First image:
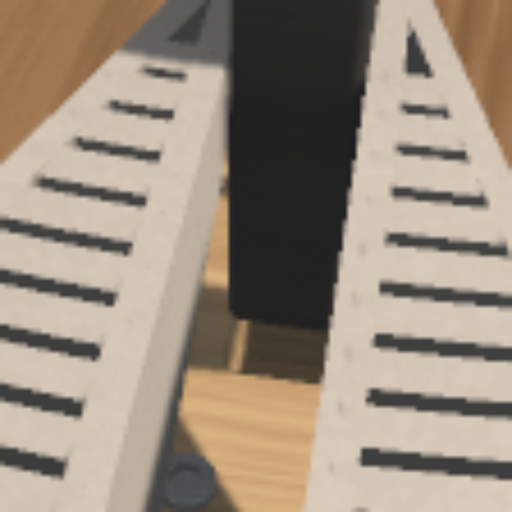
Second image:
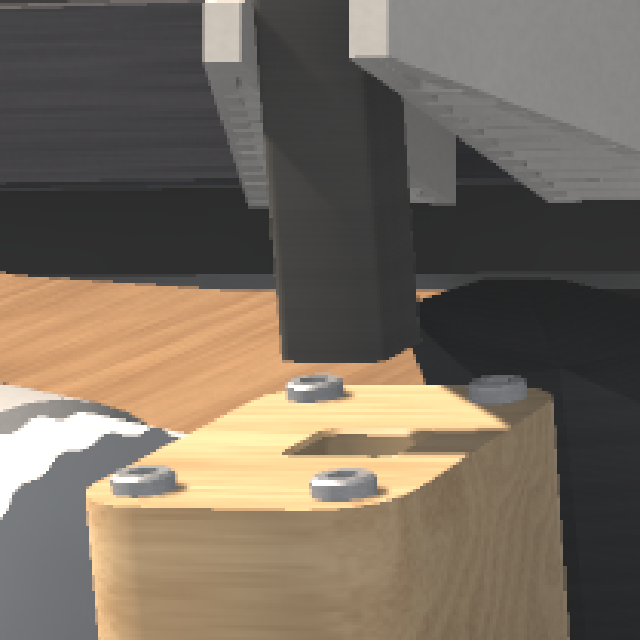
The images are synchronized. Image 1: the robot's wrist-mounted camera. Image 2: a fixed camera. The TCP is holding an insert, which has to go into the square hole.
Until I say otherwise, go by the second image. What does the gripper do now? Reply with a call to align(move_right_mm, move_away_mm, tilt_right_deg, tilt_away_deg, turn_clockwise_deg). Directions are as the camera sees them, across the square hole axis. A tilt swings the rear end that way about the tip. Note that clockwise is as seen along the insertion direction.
align(0.0, 0.0, 0, 0, 0)
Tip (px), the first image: (290, 283)
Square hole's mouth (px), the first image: (287, 333)
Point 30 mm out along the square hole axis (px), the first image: (301, 108)
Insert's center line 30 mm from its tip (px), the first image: (306, 28)
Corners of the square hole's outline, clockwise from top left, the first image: (243, 285), (346, 299), (334, 384), (225, 368)
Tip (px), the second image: (351, 350)
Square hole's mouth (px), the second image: (358, 442)
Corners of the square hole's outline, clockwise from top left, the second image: (281, 455), (327, 428), (433, 430), (390, 456)
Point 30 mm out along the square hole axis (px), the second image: (331, 92)
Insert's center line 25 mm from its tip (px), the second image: (329, 56)
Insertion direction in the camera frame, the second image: [0.07, 0.98, 0.20]
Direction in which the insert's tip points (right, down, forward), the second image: [0.06, 0.98, 0.21]
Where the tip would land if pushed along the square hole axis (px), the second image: (358, 442)
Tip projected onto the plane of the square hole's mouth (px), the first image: (287, 333)
